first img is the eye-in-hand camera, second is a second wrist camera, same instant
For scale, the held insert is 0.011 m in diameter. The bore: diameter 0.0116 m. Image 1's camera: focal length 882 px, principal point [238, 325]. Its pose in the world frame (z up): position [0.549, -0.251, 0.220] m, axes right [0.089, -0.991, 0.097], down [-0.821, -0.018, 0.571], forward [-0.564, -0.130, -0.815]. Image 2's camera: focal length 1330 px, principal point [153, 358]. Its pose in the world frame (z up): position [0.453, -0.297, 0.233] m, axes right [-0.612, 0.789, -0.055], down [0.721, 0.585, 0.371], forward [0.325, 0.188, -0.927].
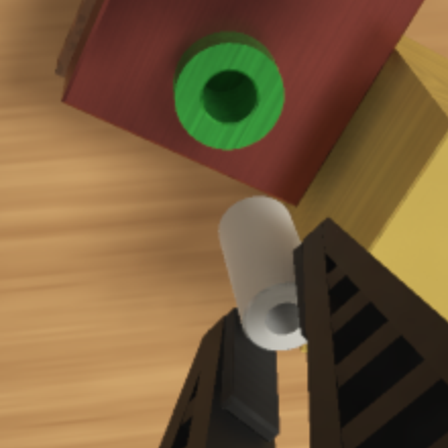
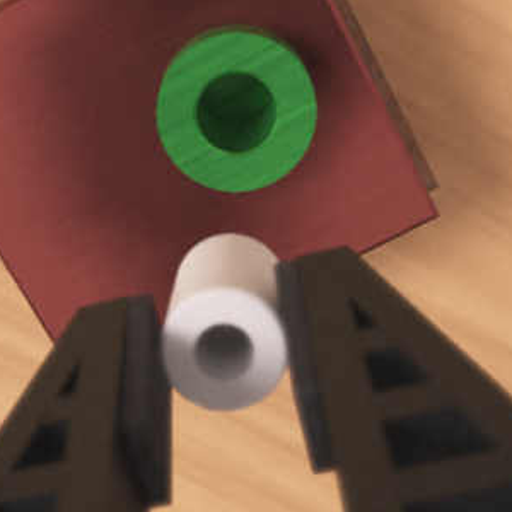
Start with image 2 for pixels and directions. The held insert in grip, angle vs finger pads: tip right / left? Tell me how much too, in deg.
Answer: Right, 1°
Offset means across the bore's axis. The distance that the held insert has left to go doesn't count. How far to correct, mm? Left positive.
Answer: -0.6 mm
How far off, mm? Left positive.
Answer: 0.6 mm
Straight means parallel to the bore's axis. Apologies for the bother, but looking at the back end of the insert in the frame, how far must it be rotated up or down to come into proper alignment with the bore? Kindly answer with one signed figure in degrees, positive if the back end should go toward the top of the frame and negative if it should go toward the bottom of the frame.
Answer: -4°
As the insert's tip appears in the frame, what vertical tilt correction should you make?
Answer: Tip tilted up
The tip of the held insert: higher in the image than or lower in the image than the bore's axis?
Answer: Lower
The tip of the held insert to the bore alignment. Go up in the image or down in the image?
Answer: Up
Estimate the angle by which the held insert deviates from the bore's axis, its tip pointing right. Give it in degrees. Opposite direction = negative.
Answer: +1
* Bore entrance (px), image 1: [229, 98]
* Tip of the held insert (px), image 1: [255, 229]
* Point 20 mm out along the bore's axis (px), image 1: [238, 135]
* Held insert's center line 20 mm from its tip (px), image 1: [281, 309]
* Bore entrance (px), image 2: [236, 113]
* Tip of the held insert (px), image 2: [230, 287]
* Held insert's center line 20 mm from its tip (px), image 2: [224, 345]
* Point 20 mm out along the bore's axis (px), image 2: [236, 144]
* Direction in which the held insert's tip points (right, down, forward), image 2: [0.08, -0.30, 0.95]
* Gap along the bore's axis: 64.6 mm
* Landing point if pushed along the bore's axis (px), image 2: [231, 145]
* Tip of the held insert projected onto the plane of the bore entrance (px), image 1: [220, 78]
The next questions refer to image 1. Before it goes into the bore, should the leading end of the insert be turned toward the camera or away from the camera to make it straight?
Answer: away
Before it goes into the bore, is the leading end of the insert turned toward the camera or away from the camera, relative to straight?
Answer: toward
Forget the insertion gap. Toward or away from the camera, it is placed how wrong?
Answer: Too much toward the camera
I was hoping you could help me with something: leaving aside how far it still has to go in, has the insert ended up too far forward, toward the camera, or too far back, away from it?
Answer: forward
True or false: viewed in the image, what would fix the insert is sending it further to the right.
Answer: True
